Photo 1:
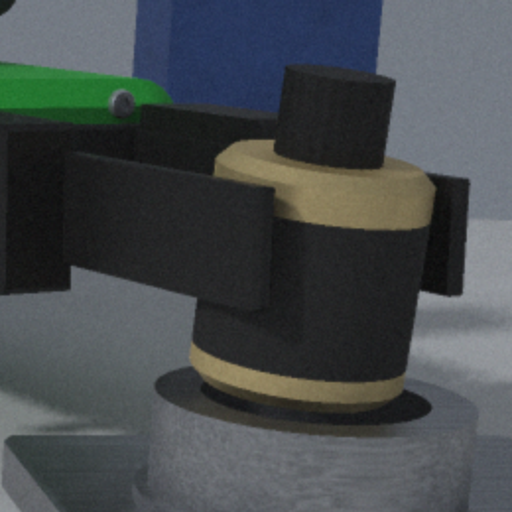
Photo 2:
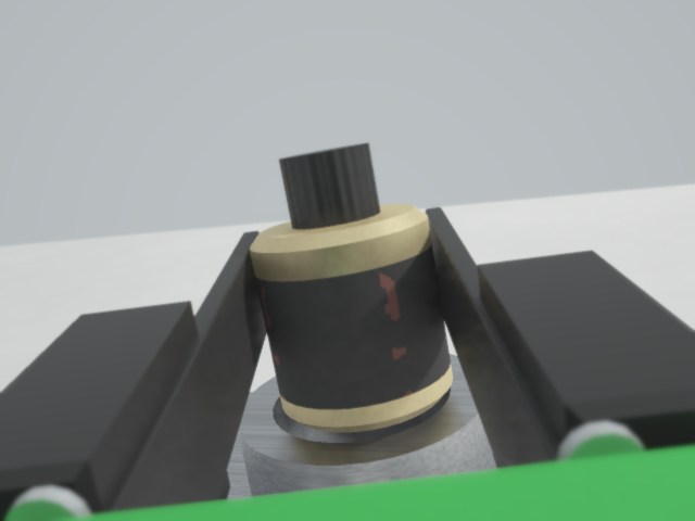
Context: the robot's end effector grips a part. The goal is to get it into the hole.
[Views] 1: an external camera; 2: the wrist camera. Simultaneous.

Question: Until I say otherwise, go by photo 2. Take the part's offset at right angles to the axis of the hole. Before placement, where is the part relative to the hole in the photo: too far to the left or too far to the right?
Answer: It's too far to the right.
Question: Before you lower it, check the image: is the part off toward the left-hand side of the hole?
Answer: No
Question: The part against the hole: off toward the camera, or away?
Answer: toward the camera
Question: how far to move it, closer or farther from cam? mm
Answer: farther, 3 mm
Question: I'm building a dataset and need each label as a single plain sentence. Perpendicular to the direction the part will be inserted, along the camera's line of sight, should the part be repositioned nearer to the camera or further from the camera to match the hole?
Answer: It should be repositioned further from the camera.
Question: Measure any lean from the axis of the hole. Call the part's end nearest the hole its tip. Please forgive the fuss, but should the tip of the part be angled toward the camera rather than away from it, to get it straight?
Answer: No
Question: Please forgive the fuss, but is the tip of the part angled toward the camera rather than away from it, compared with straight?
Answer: Yes
